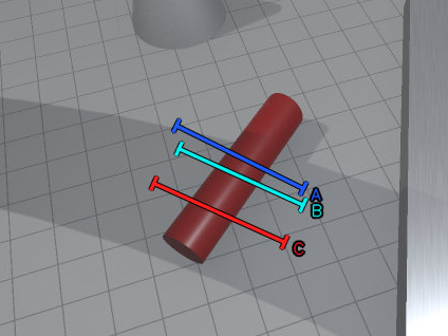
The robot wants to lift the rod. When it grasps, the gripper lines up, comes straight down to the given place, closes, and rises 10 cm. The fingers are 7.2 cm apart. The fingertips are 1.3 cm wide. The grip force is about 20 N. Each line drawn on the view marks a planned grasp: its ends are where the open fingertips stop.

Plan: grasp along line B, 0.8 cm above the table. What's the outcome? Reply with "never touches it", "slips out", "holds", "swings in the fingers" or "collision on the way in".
holds
